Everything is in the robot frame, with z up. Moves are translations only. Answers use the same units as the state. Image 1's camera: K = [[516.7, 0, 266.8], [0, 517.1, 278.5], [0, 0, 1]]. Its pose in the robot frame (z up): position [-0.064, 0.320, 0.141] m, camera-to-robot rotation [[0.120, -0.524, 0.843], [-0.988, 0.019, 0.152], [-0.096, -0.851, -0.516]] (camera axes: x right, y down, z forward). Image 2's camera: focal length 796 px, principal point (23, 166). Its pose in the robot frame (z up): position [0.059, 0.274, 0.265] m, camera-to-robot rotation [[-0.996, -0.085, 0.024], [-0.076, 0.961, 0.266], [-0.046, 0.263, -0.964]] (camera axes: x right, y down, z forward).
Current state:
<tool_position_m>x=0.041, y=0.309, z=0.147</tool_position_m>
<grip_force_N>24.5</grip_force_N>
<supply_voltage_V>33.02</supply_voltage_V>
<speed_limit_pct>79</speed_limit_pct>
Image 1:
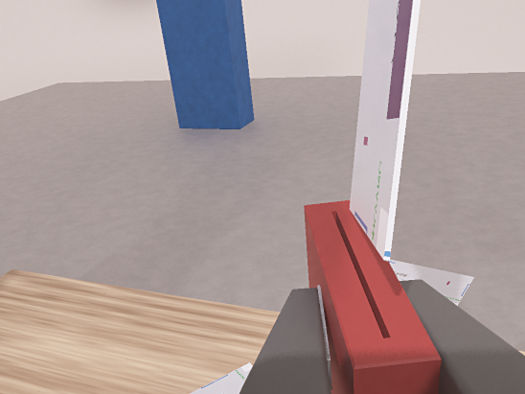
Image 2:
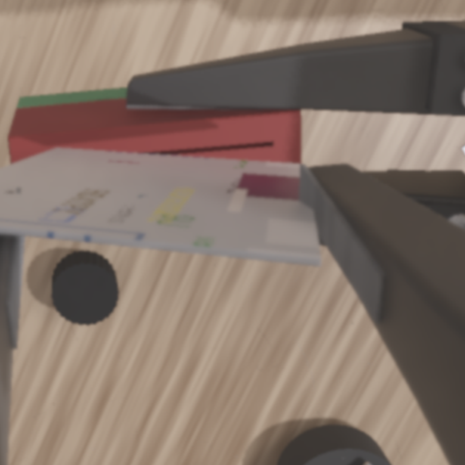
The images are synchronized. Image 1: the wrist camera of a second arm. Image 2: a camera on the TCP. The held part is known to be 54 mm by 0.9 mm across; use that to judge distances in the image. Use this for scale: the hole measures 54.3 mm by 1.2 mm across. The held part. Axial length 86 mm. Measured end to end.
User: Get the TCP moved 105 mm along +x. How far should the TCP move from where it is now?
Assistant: x=0.105, y=0.000, z=0.000

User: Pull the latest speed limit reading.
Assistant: 79%
